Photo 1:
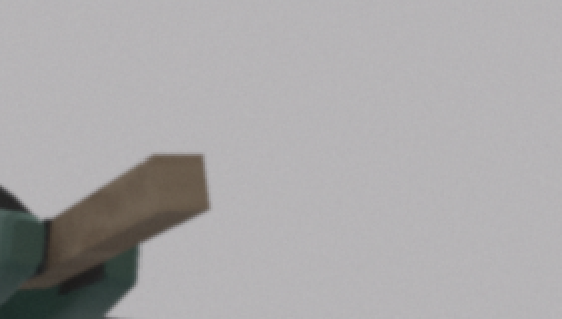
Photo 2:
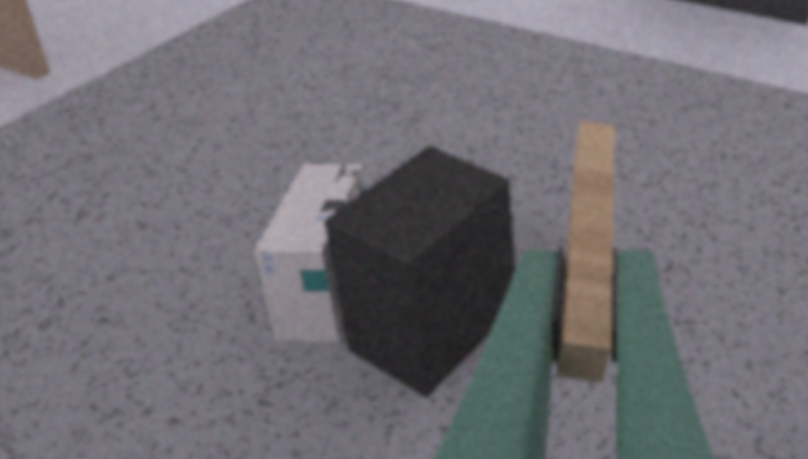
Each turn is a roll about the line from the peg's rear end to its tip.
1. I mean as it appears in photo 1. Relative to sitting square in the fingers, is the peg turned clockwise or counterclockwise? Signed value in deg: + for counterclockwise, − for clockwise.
11
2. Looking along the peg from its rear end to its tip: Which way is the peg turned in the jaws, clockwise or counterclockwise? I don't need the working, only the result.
clockwise
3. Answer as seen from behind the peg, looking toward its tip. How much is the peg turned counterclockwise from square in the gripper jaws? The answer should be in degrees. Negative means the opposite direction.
-11
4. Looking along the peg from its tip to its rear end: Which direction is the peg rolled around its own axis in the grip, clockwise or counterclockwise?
counterclockwise
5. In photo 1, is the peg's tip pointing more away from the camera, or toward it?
toward
